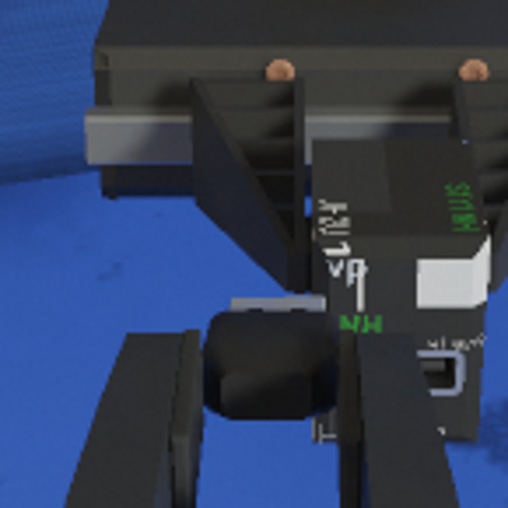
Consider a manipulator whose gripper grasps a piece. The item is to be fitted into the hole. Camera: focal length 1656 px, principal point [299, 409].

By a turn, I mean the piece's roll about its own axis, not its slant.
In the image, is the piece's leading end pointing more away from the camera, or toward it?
Away
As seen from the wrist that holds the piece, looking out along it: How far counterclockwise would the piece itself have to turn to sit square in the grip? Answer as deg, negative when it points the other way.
-1
